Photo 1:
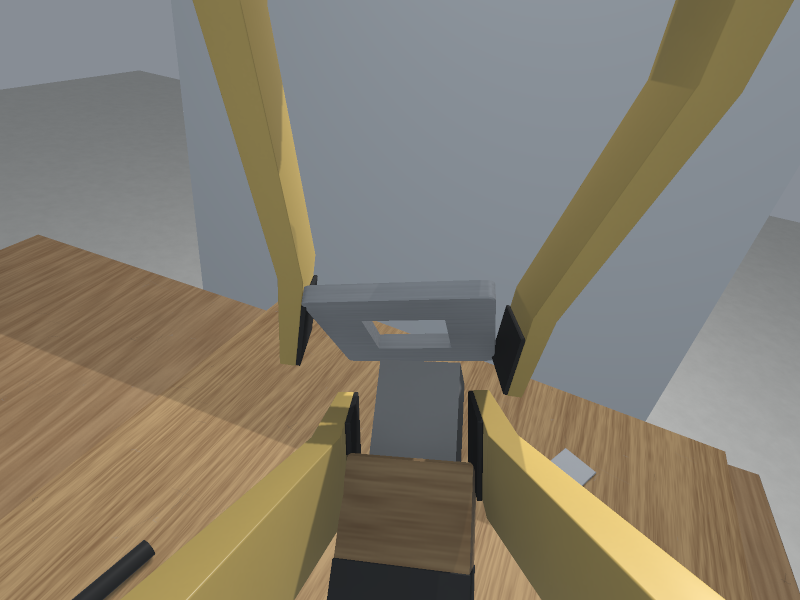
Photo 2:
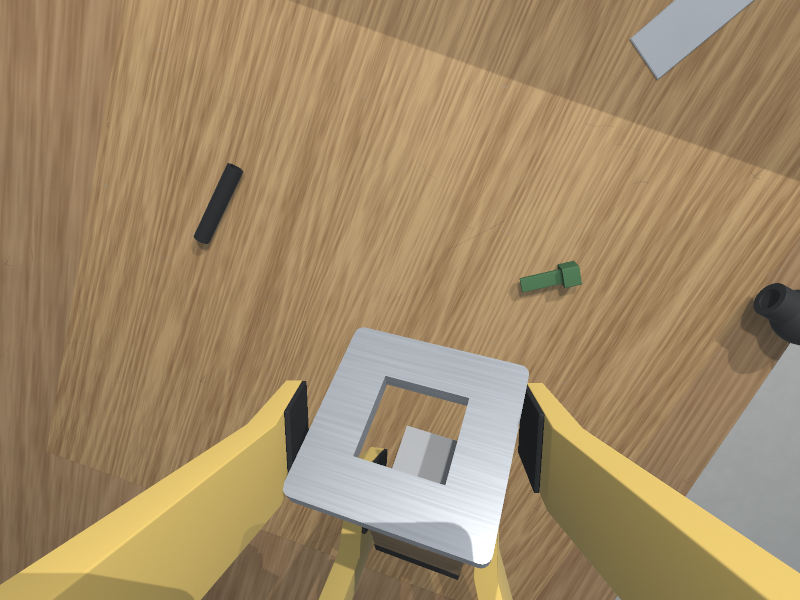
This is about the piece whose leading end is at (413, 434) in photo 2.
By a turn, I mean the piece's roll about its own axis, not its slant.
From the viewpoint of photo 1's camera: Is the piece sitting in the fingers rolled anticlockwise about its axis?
yes
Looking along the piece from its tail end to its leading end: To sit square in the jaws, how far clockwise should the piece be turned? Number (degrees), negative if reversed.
-17.5
